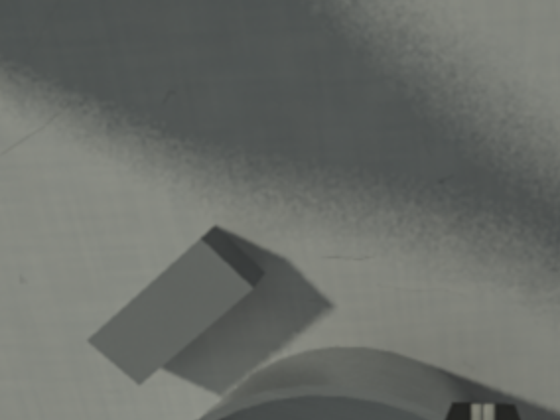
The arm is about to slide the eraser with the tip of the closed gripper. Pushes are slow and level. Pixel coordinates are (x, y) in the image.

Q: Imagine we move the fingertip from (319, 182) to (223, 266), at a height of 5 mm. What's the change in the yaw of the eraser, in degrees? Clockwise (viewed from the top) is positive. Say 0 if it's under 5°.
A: 0
